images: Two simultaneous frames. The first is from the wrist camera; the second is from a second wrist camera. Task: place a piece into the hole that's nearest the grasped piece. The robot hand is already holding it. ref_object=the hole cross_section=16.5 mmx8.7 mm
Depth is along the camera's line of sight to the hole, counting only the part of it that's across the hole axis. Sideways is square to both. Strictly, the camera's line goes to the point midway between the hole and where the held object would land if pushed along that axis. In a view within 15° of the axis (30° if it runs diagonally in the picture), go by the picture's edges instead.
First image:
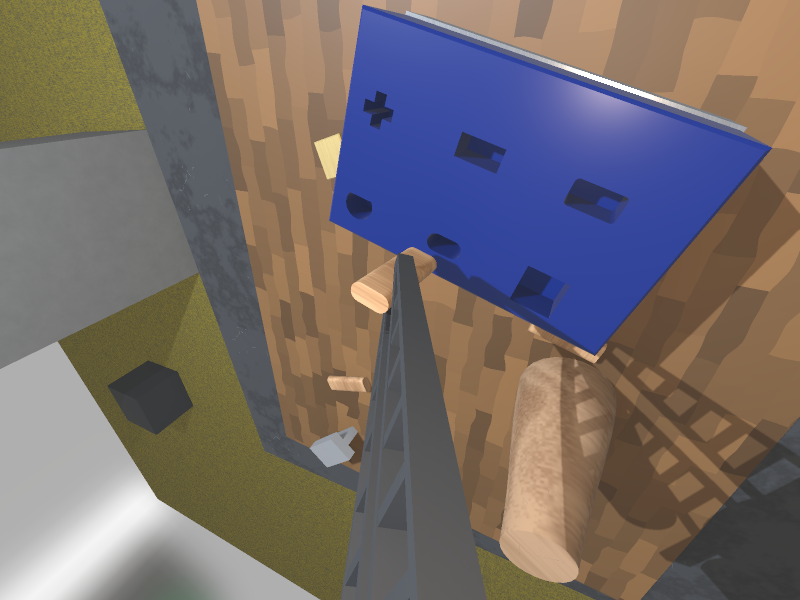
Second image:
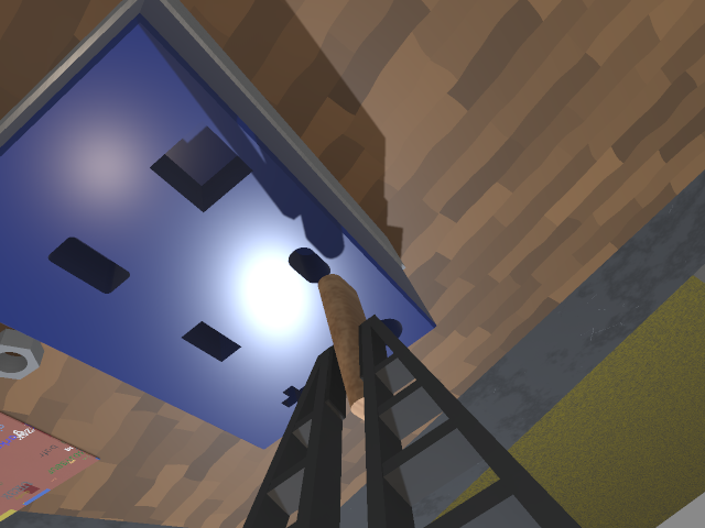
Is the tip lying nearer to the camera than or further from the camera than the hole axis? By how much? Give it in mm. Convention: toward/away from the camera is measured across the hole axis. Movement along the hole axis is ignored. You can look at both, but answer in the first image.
5.4 mm further
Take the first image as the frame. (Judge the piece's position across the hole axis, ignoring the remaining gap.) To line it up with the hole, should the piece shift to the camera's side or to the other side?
the camera's side
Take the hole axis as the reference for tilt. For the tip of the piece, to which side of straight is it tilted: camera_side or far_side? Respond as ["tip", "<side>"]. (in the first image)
["tip", "far_side"]
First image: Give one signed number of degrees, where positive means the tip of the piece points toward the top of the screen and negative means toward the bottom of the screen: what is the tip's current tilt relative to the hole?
-3.8
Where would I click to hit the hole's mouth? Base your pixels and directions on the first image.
(443, 246)
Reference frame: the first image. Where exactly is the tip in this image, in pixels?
(420, 259)
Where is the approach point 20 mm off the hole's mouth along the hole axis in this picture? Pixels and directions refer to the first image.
(425, 264)
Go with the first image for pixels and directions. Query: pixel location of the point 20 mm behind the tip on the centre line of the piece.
(399, 275)
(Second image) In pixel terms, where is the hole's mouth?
(309, 265)
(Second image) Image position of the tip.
(337, 290)
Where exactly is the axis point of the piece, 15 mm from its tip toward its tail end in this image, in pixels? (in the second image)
(349, 326)
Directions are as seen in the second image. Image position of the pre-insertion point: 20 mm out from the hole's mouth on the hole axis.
(324, 306)
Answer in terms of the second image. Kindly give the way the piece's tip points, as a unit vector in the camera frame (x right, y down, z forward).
[-0.23, -0.64, 0.74]
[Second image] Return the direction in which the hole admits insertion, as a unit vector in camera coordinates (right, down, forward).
[-0.27, -0.57, 0.78]
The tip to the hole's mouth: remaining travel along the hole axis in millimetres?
12.4 mm
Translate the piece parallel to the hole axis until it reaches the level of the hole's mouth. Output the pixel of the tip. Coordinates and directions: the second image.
(328, 266)
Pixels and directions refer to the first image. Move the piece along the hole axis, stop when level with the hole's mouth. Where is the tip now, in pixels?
(431, 249)
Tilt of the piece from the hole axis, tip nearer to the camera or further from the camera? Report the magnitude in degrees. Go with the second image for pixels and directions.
3.7° nearer
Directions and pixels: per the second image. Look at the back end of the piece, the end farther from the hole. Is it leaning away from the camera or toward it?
Away
